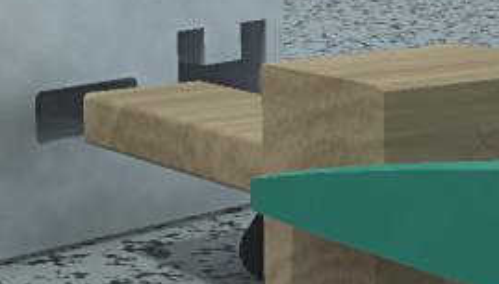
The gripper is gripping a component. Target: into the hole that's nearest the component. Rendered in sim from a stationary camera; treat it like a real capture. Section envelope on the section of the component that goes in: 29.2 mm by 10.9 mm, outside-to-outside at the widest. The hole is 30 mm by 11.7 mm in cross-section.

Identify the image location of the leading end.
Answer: (145, 112)
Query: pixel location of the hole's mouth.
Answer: (88, 110)
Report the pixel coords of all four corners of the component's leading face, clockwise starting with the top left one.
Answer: (83, 93), (204, 80), (205, 130), (84, 144)
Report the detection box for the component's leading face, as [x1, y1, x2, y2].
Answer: [83, 80, 205, 144]
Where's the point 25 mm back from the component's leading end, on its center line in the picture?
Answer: (205, 127)
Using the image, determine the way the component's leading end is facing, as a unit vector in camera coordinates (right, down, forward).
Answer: [-0.45, -0.13, 0.88]
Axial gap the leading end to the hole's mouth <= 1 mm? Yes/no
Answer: no
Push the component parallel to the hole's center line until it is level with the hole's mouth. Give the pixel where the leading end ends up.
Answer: (88, 103)
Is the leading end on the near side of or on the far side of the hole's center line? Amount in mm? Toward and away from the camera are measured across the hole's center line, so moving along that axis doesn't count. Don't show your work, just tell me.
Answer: near side, 0.3 mm
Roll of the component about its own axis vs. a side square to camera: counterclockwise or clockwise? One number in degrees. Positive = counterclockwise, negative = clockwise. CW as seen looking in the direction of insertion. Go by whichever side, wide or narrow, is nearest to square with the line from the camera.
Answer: 19
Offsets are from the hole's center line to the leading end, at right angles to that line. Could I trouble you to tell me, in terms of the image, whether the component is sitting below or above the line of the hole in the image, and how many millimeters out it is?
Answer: Above, 1.4 mm
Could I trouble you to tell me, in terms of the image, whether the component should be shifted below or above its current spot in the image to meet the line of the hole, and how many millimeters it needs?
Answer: Below, 1.4 mm
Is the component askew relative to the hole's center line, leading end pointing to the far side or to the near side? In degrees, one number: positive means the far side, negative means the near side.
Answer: 14
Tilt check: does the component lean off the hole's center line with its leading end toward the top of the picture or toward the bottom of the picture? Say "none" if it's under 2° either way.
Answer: up
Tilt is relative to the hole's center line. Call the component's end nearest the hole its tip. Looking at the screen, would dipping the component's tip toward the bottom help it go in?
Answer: Yes
